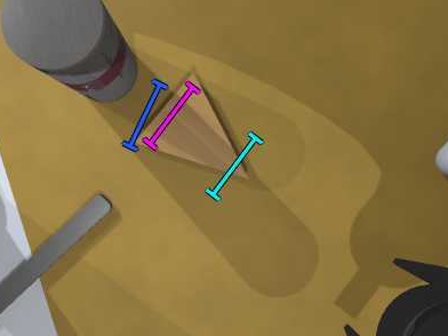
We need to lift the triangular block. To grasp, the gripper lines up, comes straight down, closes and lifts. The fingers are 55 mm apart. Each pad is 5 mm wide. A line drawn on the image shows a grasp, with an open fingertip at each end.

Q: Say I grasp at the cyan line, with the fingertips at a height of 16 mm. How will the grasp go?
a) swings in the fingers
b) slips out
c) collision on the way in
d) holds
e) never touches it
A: d
